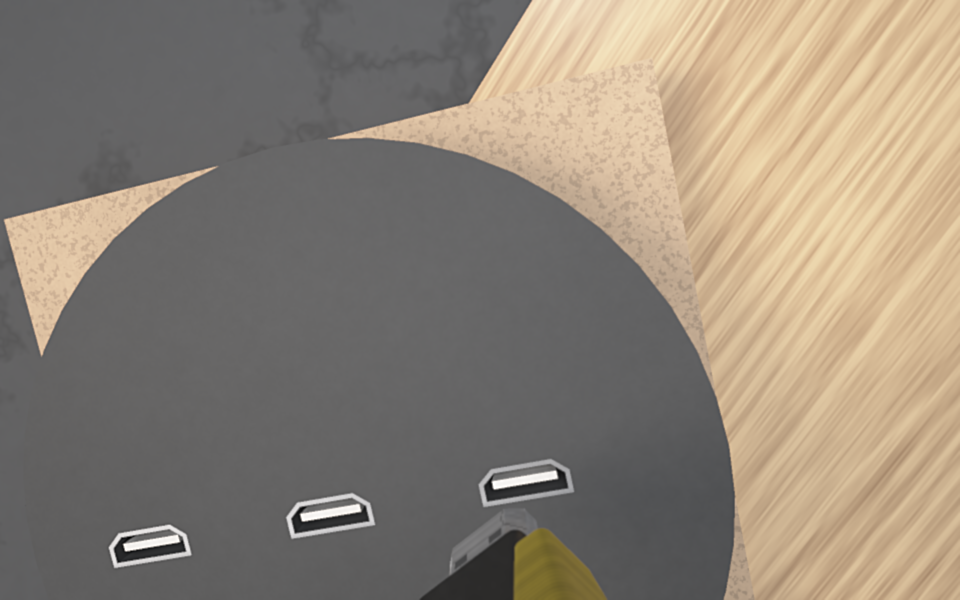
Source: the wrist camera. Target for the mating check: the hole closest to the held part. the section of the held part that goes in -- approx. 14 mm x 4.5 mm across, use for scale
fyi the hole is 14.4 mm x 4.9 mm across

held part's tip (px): [488, 537]
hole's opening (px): [524, 481]
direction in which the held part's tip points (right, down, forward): [0.00, -0.27, 0.96]
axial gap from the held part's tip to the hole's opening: 17 mm
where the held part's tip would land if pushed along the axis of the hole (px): [496, 486]

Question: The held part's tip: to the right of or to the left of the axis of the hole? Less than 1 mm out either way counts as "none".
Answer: left

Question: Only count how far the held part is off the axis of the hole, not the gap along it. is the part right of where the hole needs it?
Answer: no

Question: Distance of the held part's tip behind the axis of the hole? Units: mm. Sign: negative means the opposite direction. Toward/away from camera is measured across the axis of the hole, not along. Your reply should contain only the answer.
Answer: 1

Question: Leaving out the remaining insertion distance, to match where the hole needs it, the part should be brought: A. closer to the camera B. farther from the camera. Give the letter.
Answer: A

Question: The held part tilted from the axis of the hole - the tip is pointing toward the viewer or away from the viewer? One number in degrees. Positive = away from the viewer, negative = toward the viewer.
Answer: -10

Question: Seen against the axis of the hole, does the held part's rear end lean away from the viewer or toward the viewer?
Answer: away

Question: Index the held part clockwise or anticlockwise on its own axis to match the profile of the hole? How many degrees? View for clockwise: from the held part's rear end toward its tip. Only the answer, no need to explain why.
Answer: 29 deg clockwise
